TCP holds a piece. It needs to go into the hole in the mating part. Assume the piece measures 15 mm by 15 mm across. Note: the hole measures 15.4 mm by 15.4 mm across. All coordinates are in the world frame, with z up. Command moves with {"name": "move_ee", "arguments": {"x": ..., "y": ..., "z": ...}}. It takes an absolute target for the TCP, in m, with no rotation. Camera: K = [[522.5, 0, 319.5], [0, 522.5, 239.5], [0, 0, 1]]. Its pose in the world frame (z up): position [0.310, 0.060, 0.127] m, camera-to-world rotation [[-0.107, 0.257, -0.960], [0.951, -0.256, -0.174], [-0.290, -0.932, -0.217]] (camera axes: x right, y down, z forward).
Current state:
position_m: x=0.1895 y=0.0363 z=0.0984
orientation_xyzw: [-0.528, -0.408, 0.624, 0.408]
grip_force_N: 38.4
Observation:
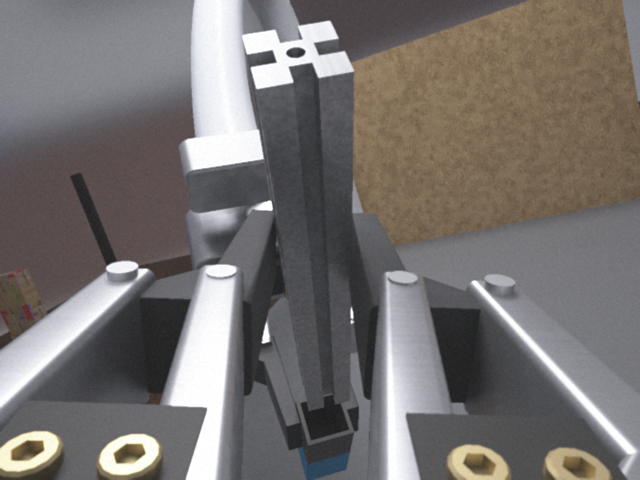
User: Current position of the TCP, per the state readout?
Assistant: x=0.1895 y=0.0363 z=0.0984
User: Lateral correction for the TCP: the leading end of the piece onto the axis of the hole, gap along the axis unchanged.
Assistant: {"name": "move_ee", "arguments": {"x": 0.1917, "y": 0.0368, "z": 0.0967}}
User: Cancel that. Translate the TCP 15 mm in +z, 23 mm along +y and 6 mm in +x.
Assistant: {"name": "move_ee", "arguments": {"x": 0.1955, "y": 0.0593, "z": 0.1134}}
